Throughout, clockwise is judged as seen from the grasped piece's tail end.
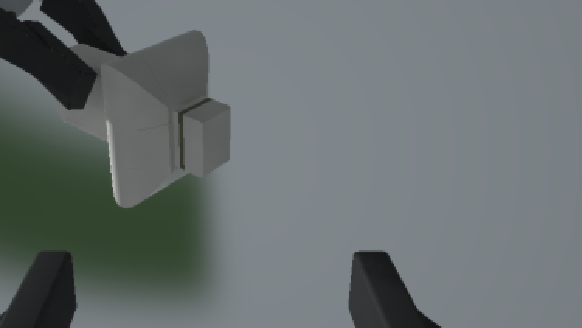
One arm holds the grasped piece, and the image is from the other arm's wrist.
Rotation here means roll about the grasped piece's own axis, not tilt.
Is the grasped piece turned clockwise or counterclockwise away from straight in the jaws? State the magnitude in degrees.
clockwise, 20 degrees
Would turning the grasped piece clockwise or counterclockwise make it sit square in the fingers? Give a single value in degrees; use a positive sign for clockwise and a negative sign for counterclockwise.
-20
